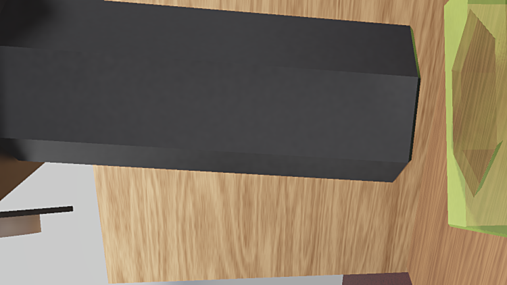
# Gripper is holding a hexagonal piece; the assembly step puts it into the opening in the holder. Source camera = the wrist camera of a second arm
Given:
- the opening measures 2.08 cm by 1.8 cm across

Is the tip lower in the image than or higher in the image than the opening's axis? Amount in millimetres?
0.4 mm lower
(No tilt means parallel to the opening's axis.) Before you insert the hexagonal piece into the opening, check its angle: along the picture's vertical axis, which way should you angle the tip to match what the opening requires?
Up
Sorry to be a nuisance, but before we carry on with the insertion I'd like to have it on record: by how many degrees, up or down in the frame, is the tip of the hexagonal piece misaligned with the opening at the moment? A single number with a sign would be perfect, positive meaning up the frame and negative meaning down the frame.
-4°
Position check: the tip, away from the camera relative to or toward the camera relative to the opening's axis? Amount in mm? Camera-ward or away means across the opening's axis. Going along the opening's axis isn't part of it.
5.0 mm away
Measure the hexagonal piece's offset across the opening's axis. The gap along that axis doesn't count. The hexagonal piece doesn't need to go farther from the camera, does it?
No, it doesn't.
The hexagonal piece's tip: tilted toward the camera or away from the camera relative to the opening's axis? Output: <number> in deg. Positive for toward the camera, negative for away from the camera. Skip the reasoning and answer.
-1
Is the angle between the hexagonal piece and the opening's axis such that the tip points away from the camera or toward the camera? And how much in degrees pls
1 deg away
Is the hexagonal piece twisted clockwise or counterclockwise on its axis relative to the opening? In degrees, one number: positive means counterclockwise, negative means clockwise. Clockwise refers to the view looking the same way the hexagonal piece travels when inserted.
-17
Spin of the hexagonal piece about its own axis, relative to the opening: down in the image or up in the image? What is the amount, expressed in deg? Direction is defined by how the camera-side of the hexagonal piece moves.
17 deg down
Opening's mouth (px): [471, 103]
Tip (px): [404, 106]
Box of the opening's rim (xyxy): [453, 21, 494, 182]
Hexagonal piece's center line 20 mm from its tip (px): [247, 95]
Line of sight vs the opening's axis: 75 deg
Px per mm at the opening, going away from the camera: 2.2
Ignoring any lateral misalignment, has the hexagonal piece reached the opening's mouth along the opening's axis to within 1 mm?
No
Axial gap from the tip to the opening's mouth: 7.5 mm
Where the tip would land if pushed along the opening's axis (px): [461, 106]
